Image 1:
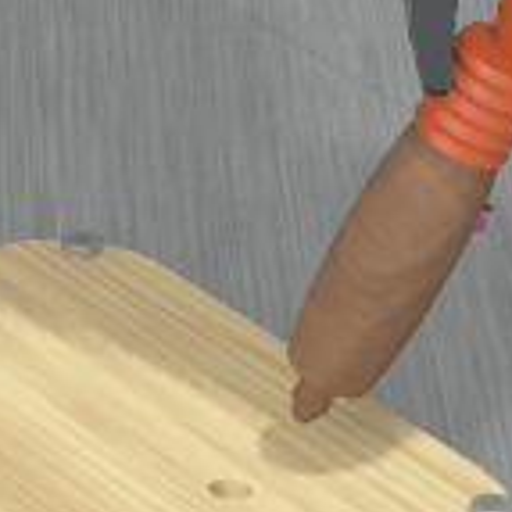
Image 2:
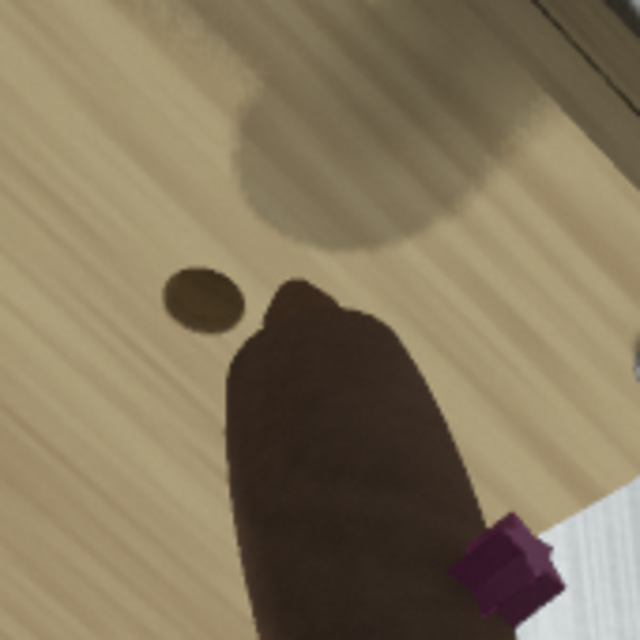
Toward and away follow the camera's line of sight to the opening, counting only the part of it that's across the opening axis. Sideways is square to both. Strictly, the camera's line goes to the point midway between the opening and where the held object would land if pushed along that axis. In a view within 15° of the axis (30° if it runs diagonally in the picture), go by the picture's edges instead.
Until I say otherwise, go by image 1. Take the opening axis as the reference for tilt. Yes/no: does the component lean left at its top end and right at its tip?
no

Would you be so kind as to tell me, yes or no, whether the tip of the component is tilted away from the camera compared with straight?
Yes

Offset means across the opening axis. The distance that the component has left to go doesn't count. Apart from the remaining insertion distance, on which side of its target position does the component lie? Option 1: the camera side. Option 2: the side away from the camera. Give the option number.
2

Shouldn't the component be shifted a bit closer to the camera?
Yes

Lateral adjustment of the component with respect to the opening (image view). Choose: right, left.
Left

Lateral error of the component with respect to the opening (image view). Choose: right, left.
Right
